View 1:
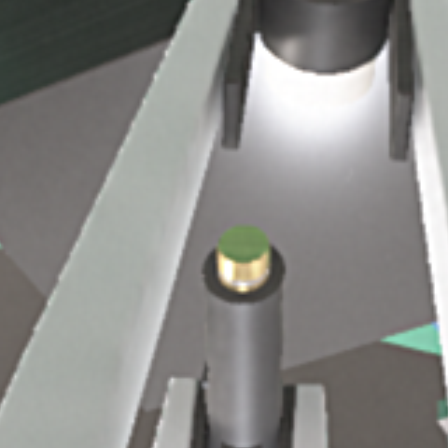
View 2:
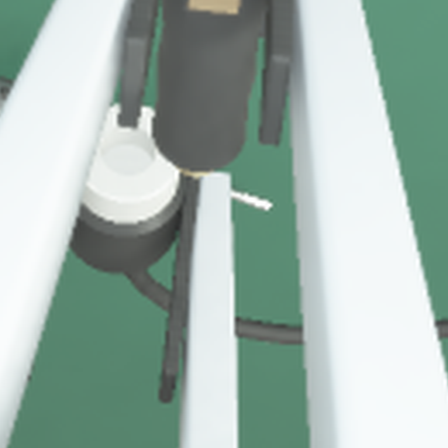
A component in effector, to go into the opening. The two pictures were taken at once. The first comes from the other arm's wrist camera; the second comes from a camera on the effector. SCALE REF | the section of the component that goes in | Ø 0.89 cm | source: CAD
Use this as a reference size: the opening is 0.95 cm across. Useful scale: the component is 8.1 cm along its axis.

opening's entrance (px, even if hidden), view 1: [319, 73]
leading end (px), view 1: [243, 243]
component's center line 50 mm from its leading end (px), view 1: [244, 432]
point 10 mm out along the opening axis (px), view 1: [316, 118]
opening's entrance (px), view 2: [128, 150]
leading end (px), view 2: [196, 151]
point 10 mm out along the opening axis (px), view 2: [132, 117]
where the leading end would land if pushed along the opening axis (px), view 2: [181, 237]
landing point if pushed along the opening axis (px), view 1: [247, 126]
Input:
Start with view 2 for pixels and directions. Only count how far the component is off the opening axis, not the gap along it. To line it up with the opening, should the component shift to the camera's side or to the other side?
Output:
the other side
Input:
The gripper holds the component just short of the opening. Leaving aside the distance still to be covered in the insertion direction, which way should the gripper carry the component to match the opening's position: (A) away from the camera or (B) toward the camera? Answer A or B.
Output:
A
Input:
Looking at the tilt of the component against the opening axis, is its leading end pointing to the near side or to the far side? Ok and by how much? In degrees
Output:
0°
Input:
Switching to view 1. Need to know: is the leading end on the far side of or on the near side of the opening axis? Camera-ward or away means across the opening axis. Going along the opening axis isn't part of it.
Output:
near side
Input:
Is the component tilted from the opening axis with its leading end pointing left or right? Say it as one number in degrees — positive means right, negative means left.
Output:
-2
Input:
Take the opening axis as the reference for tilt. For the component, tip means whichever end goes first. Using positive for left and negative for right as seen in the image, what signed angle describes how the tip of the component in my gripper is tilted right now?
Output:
2°
